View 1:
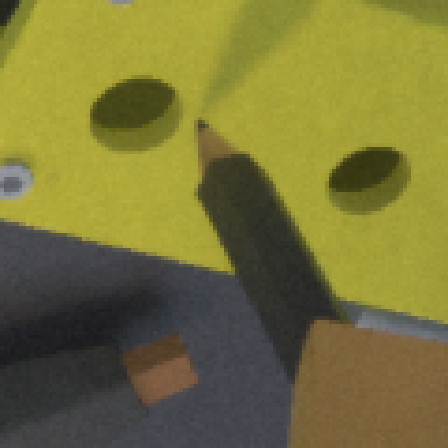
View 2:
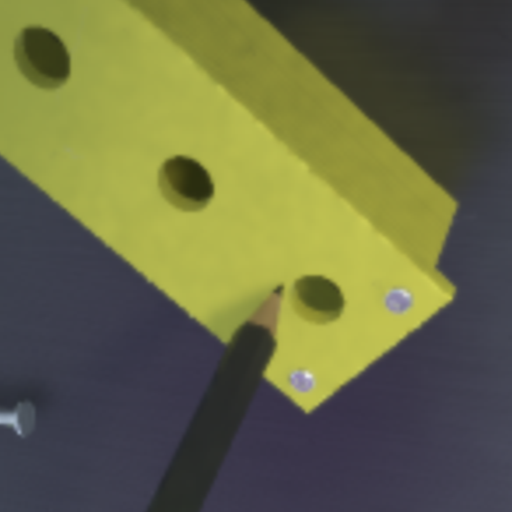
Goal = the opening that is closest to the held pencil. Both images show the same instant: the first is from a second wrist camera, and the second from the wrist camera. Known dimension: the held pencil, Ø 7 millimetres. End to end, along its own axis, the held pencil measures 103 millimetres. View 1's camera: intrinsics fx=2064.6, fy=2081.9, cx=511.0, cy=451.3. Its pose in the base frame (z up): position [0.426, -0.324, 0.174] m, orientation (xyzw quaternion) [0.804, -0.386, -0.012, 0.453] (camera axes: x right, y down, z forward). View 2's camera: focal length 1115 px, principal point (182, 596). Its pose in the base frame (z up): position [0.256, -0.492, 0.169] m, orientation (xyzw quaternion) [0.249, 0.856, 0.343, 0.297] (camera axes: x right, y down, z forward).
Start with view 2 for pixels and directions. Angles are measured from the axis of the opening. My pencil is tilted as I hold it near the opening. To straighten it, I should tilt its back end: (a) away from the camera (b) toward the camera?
b
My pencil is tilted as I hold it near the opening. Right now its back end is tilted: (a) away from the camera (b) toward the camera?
a
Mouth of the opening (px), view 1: (136, 115)
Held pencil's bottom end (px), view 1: (199, 122)
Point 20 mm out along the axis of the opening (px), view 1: (187, 262)
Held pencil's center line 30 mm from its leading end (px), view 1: (293, 298)
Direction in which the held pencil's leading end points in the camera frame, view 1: [-0.37, -0.60, 0.71]
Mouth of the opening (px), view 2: (316, 300)
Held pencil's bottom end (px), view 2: (281, 285)
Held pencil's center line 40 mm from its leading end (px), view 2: (185, 485)
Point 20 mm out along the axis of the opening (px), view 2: (280, 379)
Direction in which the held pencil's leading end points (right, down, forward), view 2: [0.38, -0.82, 0.43]
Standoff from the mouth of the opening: 1 mm
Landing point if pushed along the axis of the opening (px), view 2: (282, 282)
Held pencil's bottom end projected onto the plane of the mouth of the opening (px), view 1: (197, 117)
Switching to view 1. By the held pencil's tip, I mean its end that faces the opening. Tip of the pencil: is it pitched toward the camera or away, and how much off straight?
Away, 10°
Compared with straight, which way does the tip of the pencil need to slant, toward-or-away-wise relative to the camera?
Toward the camera
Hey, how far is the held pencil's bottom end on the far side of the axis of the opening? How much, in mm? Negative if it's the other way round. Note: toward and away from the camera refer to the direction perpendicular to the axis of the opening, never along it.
3
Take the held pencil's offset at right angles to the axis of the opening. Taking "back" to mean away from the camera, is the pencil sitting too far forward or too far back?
too far back
